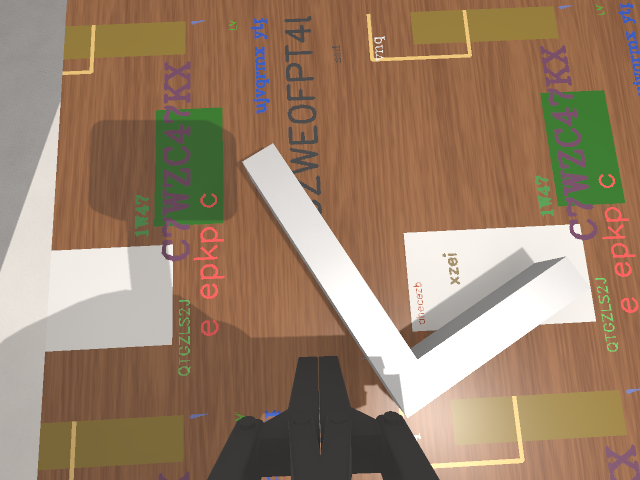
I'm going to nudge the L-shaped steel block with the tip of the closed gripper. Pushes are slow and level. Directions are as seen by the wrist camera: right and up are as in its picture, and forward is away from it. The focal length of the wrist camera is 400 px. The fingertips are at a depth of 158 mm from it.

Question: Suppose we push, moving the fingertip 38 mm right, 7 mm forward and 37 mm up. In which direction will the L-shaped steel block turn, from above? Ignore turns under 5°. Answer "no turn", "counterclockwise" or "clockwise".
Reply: no turn
